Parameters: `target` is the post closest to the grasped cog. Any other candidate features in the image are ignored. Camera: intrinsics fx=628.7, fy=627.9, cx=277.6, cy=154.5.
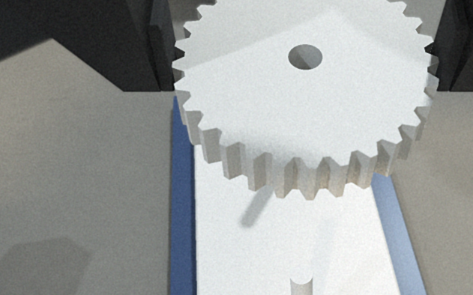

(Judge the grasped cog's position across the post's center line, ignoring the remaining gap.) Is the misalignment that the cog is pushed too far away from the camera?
Yes

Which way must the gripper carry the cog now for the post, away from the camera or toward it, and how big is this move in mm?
Toward the camera, 5.1 mm.

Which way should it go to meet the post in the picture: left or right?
Left

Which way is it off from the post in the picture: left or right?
Right

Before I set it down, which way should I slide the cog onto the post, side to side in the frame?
Left

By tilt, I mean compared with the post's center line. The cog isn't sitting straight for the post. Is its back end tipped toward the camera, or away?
Toward

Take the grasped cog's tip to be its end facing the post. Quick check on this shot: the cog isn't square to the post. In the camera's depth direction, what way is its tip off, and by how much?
Away from the camera, 10°

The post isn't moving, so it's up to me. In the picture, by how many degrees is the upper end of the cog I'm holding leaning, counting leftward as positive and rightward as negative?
-3°

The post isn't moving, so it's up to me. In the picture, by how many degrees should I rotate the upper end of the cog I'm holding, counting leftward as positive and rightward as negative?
3°

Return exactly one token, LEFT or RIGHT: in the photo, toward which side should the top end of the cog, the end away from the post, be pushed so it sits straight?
LEFT
